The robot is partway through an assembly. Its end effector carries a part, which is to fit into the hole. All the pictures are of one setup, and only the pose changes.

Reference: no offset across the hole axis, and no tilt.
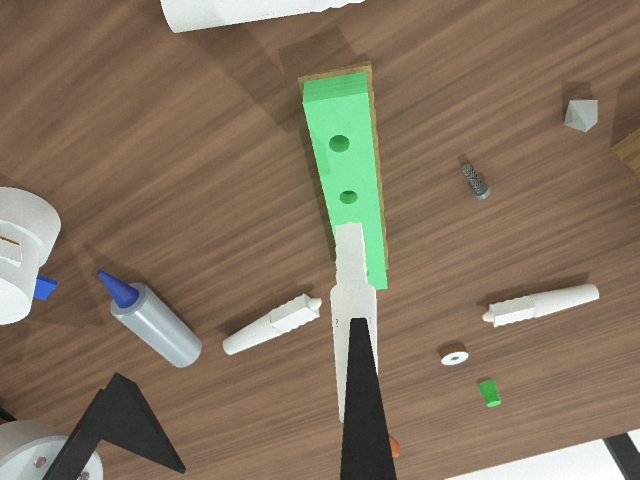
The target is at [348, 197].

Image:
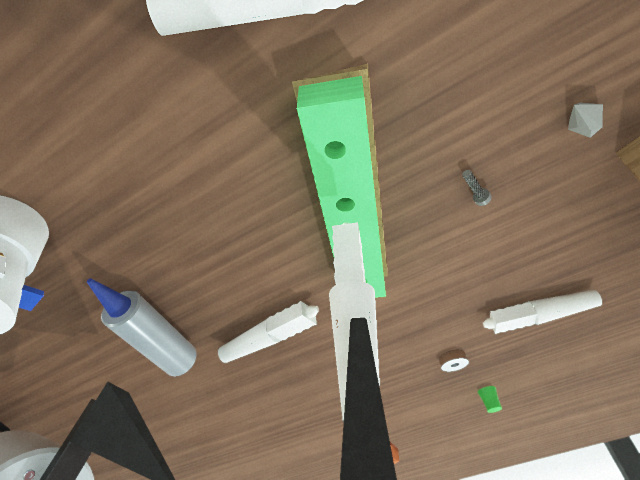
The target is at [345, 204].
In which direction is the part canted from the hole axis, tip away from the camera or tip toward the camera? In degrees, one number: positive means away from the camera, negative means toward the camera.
0
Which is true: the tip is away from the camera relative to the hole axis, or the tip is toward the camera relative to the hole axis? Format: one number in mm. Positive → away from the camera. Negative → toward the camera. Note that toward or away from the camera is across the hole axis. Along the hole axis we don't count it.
1.8
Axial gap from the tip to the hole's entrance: 9.5 mm

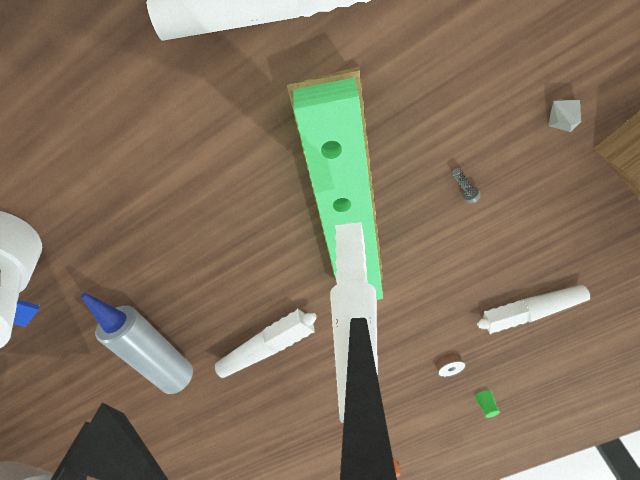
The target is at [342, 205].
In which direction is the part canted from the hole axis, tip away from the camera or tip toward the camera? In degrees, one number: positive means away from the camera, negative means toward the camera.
-3
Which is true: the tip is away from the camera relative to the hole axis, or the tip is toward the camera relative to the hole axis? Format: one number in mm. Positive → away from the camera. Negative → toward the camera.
0.4
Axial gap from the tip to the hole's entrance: 11.7 mm

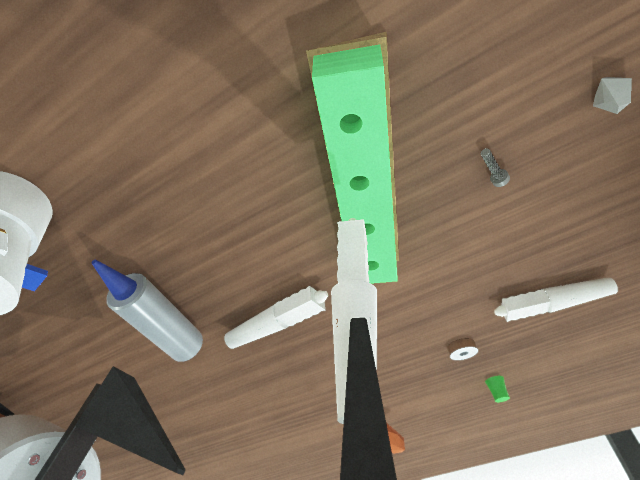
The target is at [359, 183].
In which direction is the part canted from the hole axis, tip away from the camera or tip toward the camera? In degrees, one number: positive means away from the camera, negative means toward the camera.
-2
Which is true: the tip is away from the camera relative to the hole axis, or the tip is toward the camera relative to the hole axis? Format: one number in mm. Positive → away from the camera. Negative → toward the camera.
8.5
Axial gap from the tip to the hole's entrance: 11.4 mm

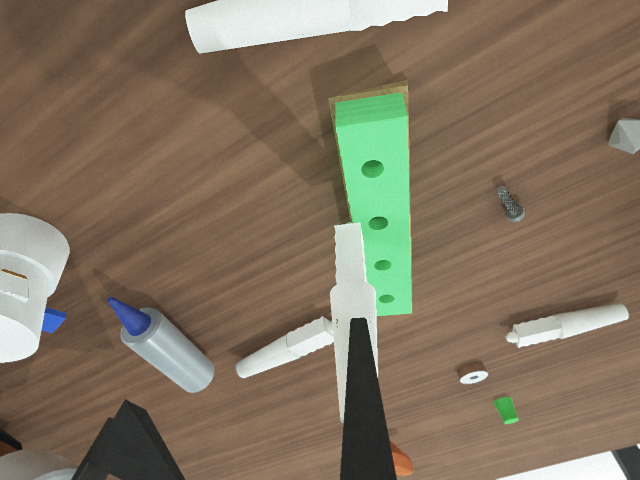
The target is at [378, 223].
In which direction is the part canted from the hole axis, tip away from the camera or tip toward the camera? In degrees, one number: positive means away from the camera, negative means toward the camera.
0
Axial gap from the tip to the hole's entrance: 0.2 mm

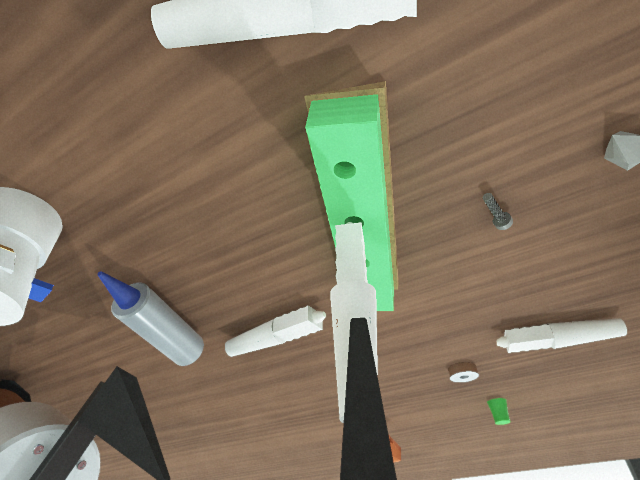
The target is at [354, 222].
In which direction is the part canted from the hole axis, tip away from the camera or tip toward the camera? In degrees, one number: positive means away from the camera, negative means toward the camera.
3
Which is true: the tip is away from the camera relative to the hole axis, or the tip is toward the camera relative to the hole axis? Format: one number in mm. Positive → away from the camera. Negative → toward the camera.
1.0
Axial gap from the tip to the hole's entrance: 0.3 mm

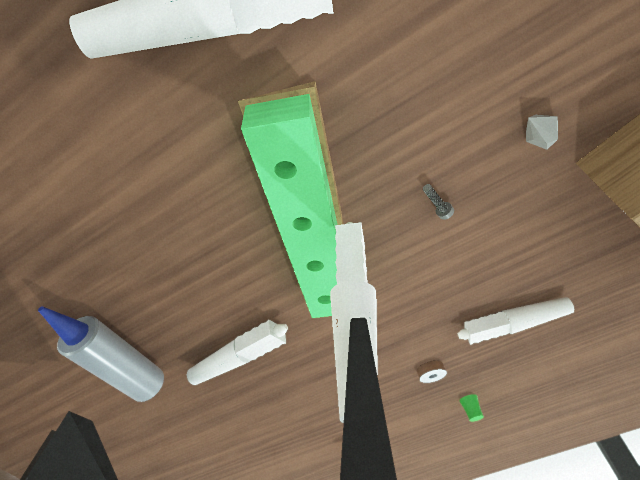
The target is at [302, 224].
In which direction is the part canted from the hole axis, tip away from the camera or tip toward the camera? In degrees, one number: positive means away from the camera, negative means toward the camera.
-1
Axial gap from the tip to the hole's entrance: 1.1 mm

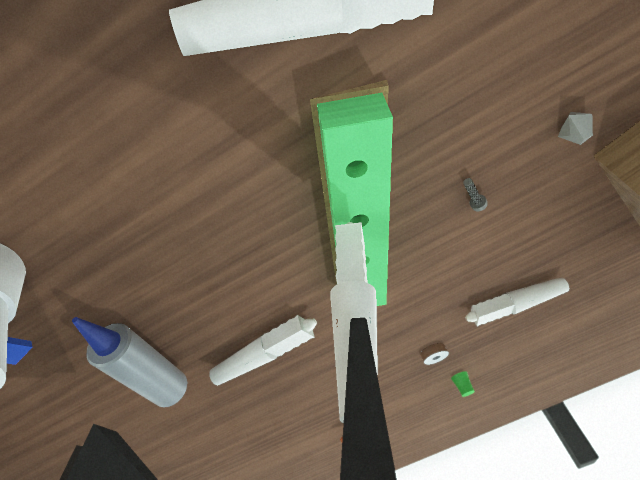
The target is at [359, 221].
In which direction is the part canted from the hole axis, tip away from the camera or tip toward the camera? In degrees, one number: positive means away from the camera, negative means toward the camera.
3
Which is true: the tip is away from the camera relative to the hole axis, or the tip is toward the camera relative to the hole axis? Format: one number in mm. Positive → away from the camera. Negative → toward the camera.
-1.2
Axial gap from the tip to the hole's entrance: 1.6 mm
